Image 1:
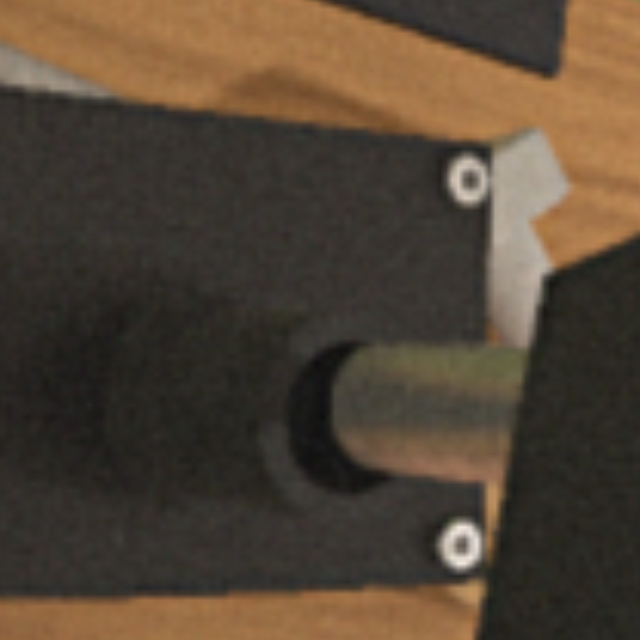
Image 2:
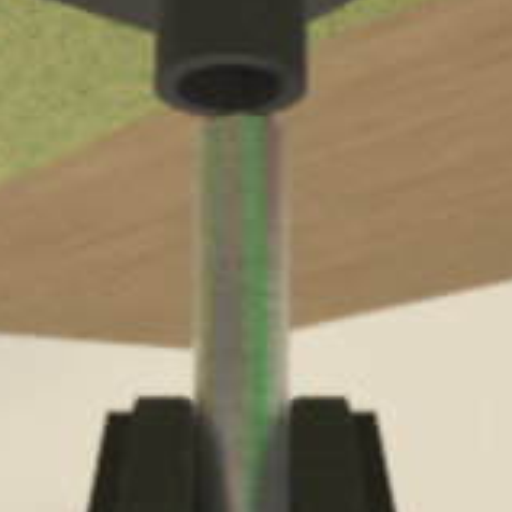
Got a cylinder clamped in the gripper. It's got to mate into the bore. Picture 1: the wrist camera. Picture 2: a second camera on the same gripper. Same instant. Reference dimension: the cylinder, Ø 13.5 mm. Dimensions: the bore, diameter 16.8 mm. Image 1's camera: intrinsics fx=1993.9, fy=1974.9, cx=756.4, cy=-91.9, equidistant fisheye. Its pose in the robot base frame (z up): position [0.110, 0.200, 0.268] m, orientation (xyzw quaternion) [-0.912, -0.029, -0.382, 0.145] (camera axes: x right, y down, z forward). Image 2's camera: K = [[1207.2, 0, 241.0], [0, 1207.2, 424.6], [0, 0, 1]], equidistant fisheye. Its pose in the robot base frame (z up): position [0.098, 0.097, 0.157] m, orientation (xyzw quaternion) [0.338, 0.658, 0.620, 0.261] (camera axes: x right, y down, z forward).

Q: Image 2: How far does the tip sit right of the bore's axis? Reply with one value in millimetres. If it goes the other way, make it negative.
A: 2
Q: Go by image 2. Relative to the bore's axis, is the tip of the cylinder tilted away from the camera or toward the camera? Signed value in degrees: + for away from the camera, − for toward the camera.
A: 0
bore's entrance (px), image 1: [351, 418]
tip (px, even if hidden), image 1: [376, 405]
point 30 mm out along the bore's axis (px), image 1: [527, 434]
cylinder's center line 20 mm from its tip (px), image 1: [493, 414]
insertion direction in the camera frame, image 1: [-0.71, 0.15, 0.69]
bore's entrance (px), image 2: [230, 88]
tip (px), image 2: [241, 122]
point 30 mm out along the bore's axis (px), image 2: [230, 277]
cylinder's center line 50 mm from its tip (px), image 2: [241, 453]
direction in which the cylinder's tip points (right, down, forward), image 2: [0.00, -0.99, 0.16]
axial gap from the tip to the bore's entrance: 5 mm
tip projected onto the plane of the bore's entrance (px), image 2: [241, 90]
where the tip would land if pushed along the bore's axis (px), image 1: [348, 402]
